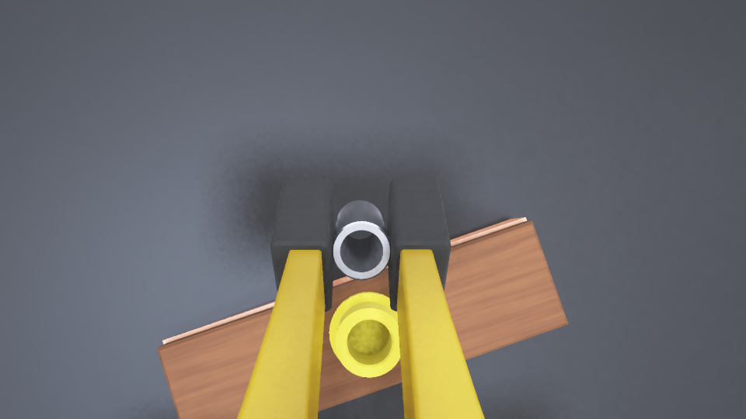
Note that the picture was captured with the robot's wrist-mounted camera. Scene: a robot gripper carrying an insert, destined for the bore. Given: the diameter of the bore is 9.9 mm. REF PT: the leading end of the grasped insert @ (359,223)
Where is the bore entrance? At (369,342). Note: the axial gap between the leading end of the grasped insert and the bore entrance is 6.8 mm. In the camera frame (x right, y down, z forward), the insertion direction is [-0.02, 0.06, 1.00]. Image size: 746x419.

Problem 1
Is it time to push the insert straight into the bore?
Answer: Not yet. Swing the insert's tail end 12° toward the top of the picture, pivoting on its tip. Shift the insert 2.2 mm to the right and 26.0 mm toward the bottom of the picture. Then guide it straight in.
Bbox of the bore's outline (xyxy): [346, 319, 392, 365]
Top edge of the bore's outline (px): (369,319)
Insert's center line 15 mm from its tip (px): (360,237)
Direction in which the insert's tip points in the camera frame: [-0.04, -0.15, 0.99]
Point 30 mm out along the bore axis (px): (372,380)
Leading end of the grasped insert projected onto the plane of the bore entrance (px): (359,223)
